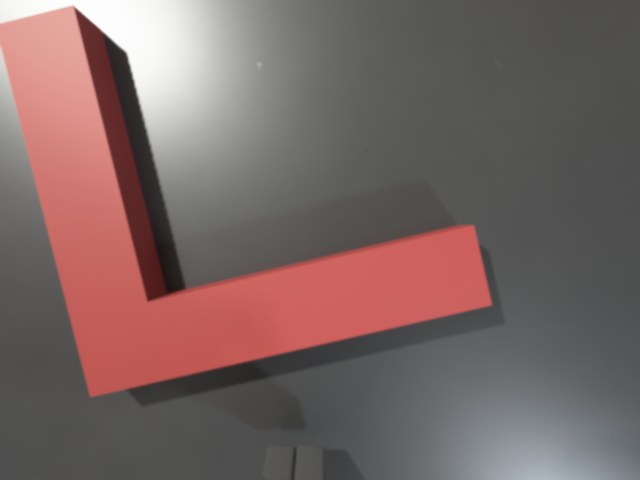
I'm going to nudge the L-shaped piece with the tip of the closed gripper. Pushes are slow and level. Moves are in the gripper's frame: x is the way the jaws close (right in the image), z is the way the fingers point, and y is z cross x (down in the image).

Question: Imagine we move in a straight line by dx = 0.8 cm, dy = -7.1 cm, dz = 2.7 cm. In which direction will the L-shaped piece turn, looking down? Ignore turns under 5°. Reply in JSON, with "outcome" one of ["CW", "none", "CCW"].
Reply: {"outcome": "CCW"}

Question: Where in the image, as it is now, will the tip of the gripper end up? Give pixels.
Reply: (323, 216)

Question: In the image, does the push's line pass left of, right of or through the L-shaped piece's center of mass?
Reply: Right of it

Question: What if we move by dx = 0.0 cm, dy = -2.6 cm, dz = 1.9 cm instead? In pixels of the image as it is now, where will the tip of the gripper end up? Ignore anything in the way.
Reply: (298, 348)
